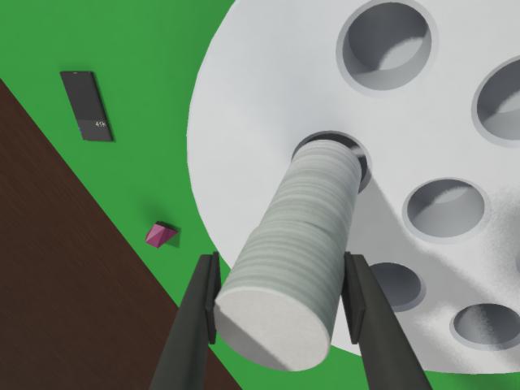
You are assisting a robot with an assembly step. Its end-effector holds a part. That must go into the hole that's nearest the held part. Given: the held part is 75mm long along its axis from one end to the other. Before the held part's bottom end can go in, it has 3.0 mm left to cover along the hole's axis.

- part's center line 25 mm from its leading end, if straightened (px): (316, 208)
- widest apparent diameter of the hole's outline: 71 px
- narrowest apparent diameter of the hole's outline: 61 px
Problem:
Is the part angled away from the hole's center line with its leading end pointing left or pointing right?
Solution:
right
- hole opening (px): (330, 168)
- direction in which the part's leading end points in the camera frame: [0.31, -0.54, 0.78]
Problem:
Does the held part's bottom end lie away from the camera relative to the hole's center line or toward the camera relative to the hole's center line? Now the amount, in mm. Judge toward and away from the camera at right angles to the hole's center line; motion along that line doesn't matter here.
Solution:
0.3 mm away
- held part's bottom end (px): (325, 171)
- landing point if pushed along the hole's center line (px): (326, 167)
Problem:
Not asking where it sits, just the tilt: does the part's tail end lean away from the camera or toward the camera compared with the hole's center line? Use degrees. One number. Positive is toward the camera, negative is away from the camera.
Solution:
-1
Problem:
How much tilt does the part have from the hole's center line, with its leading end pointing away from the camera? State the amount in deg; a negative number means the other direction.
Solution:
-1
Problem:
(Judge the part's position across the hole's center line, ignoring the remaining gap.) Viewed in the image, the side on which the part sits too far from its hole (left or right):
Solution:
Left
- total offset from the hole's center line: 1.5 mm
